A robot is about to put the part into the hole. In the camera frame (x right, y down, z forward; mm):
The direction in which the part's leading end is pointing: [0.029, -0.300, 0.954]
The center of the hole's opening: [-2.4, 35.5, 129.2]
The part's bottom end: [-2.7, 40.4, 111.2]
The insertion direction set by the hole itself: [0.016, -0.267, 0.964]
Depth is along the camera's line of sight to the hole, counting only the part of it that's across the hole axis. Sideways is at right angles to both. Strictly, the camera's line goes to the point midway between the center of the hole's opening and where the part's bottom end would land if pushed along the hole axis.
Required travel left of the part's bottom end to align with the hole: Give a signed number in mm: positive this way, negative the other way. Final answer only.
0

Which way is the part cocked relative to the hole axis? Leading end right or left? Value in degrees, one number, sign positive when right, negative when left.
0.6

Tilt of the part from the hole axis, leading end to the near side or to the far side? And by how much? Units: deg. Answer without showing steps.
2.0 degrees to the near side
